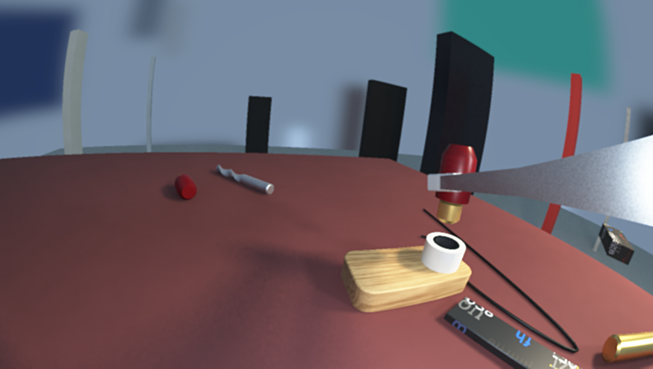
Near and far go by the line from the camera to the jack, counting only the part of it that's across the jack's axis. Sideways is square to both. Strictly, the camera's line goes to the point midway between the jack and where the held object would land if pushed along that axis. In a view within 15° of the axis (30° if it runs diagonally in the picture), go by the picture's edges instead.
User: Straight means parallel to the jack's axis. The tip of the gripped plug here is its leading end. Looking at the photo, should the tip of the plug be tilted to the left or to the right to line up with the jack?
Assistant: To the left.
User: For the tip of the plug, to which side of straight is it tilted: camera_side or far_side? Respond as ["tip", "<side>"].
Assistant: ["tip", "camera_side"]
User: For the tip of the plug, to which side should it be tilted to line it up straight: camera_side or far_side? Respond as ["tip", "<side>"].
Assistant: ["tip", "far_side"]
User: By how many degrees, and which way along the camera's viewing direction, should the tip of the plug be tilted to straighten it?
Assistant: 4.2° away from the camera
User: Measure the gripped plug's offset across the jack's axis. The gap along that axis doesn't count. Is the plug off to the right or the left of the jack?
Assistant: It's off to the left.
